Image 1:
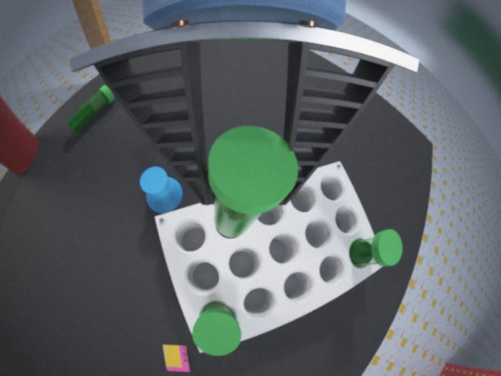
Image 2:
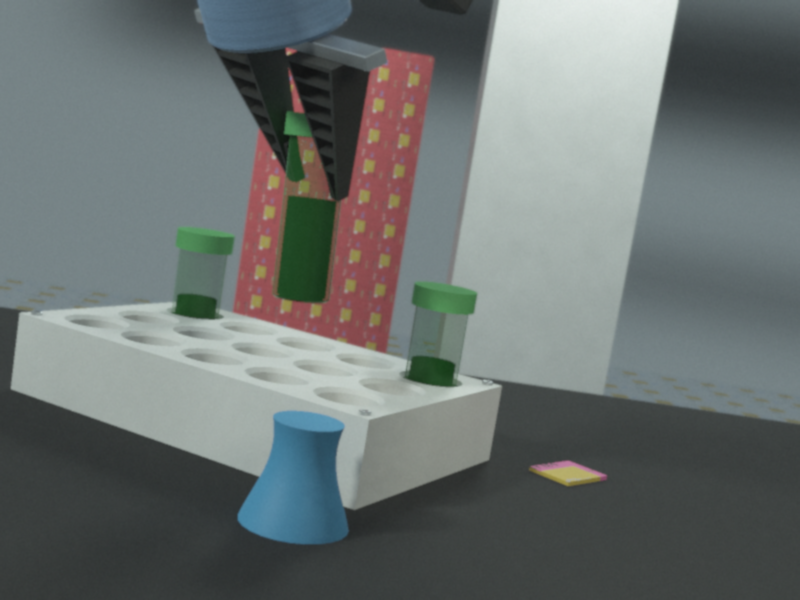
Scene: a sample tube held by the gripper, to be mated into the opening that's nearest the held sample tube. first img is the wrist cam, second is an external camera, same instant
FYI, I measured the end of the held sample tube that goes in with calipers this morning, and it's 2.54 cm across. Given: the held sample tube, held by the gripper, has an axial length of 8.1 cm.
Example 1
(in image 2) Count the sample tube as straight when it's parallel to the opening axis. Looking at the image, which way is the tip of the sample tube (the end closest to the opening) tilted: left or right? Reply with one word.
right

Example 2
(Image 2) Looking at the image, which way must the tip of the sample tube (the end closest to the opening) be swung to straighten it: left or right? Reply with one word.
left

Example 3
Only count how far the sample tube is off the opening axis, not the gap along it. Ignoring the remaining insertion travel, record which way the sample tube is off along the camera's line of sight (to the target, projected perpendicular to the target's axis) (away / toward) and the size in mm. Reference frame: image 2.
Away, 3 mm

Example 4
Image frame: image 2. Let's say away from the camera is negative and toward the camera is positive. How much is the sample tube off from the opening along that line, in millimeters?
-3 mm

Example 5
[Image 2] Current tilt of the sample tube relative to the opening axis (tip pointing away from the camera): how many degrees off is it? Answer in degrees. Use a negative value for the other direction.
-2

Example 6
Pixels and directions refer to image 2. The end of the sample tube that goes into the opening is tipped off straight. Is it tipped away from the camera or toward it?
toward
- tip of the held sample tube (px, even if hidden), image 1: (232,219)
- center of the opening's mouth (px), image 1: (230,223)
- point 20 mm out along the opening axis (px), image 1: (231,217)
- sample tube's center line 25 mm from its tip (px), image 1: (236,209)
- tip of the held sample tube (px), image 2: (300,299)
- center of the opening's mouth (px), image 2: (279,375)
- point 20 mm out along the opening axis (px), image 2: (286,331)
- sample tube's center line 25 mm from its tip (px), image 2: (307,242)
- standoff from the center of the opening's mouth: 35 mm
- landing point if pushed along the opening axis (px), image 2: (289,375)
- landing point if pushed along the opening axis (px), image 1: (230,228)

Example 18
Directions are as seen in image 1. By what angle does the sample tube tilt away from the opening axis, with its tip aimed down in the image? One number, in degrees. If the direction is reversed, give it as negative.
+1
